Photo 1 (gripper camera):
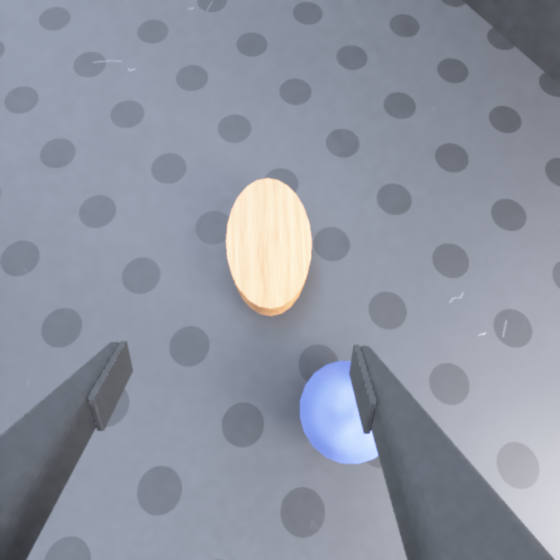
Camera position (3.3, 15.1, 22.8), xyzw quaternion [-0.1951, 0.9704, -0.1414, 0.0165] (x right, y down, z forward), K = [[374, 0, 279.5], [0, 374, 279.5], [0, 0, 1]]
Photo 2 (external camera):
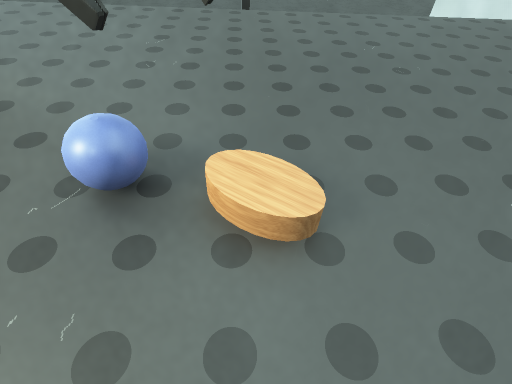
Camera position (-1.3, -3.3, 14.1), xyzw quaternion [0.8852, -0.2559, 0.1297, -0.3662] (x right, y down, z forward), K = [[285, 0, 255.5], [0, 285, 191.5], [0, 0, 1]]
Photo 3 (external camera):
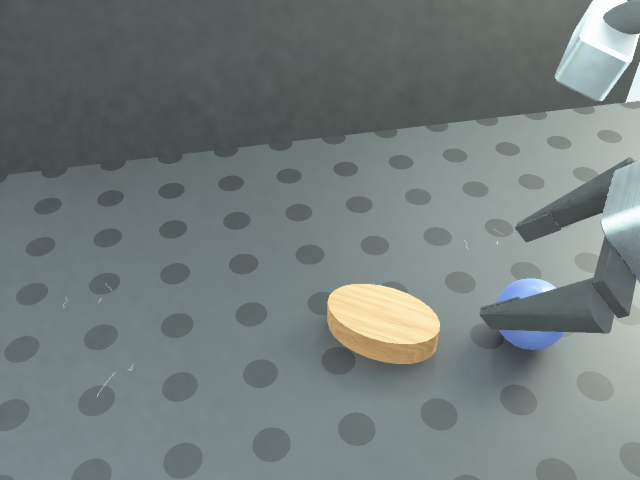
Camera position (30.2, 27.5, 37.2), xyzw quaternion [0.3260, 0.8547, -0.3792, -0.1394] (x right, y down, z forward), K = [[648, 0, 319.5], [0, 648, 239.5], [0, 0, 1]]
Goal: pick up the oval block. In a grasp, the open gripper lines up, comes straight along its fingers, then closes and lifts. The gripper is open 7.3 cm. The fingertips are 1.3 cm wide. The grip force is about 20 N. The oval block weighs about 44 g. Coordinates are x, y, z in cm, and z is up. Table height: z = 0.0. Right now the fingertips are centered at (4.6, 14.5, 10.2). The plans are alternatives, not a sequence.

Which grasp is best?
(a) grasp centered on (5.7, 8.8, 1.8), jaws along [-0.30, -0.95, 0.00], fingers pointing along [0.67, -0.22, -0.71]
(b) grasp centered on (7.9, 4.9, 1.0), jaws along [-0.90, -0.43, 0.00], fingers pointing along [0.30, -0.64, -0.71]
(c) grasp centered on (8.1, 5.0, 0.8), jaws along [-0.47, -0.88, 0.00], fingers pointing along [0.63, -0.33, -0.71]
(b)
